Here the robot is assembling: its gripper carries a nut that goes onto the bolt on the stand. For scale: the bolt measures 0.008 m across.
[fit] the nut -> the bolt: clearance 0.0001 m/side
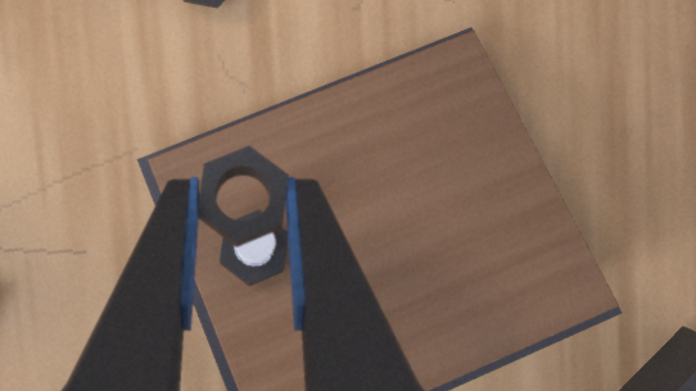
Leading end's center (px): (242, 201)
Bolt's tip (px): (254, 241)
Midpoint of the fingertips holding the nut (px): (242, 189)
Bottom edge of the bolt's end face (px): (255, 262)
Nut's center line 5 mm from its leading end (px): (242, 195)
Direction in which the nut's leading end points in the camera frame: [0.00, 0.25, 0.97]
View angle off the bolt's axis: 7°
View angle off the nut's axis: 10°

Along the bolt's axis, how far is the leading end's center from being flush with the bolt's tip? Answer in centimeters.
Hard to tell from nearly end-on: probably 1.60 to 3.20 cm. A side view would settle it.
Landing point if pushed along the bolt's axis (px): (242, 224)

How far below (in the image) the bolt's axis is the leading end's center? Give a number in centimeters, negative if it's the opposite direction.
-0.32

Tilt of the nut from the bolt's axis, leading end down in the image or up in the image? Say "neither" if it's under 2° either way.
neither
